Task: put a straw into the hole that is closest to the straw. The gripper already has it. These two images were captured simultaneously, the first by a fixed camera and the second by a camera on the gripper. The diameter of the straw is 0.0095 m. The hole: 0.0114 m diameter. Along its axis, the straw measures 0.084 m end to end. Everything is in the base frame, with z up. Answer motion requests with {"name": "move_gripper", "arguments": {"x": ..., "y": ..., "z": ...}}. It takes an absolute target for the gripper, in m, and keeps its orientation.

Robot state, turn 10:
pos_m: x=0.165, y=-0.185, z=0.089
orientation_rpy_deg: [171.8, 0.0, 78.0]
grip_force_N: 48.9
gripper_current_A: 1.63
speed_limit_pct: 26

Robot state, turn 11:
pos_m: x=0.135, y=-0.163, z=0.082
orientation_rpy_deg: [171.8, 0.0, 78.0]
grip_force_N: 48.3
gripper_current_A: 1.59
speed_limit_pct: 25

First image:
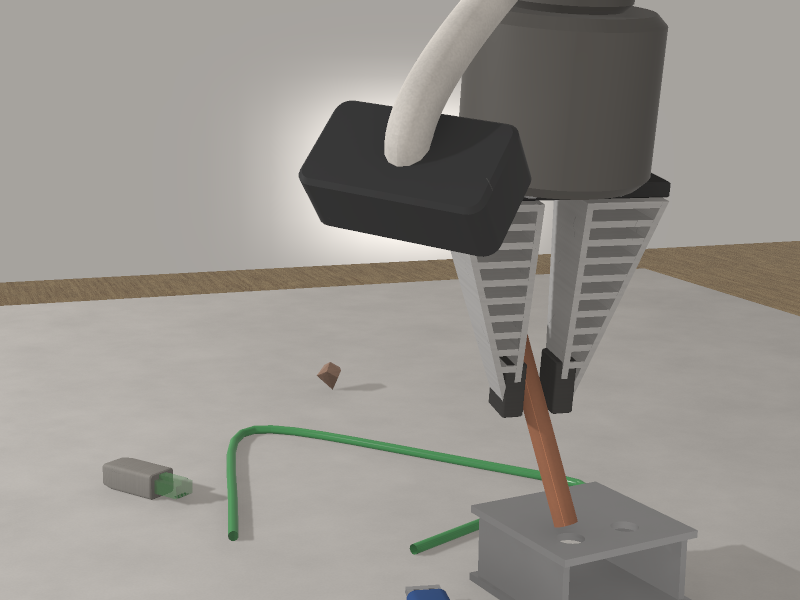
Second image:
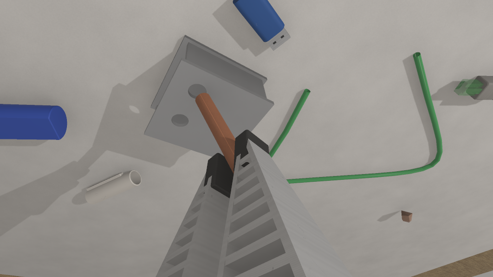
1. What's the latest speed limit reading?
25%
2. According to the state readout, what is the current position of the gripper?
x=0.135, y=-0.163, z=0.082
